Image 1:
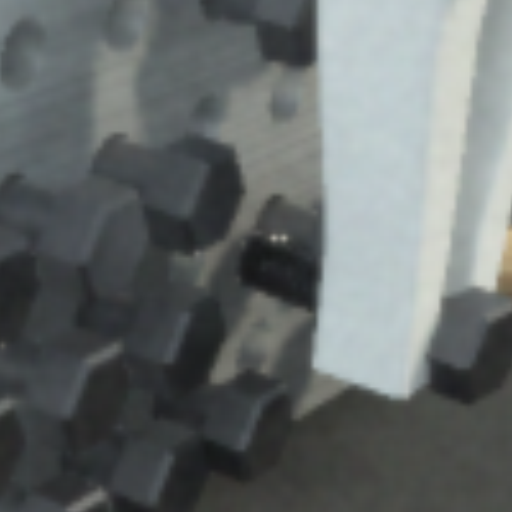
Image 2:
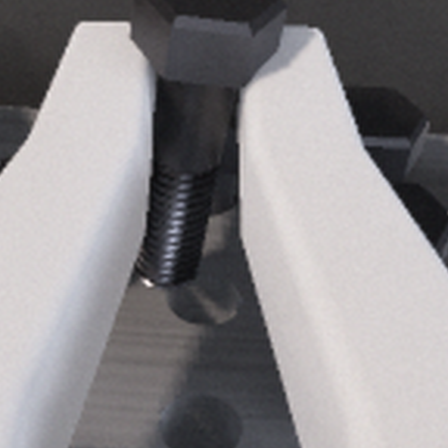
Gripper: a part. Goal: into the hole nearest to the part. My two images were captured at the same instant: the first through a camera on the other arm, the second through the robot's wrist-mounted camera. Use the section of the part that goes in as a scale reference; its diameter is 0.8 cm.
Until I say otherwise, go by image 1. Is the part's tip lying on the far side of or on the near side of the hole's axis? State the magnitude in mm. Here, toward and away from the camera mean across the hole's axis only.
Far side, 3.8 mm

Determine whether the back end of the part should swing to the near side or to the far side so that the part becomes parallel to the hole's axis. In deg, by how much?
Far side, 3 degrees

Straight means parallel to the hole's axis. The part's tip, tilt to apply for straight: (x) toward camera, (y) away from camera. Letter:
x

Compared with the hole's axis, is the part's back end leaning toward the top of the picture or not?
No

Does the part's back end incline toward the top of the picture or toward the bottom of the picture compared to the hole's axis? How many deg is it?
Down, 2 degrees

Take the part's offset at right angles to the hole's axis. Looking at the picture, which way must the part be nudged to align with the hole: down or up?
Down

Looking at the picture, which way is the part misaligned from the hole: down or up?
Up

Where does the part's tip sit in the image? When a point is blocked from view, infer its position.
(253, 258)

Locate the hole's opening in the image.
(186, 265)

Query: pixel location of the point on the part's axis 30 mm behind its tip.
(446, 335)

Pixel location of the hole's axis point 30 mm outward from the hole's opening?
(385, 336)

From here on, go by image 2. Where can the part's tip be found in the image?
(164, 267)

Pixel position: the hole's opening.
(203, 297)

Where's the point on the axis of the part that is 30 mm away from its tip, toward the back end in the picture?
(202, 53)

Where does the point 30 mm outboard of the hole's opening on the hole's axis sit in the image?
(227, 102)

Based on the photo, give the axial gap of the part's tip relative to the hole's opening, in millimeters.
6.9 mm

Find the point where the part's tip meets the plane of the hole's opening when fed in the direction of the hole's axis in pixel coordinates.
(161, 306)

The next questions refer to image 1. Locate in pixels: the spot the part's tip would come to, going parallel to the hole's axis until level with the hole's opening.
(209, 242)

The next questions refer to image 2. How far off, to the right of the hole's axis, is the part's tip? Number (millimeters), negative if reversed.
-5.0

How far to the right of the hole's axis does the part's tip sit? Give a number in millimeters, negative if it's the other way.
-5.0
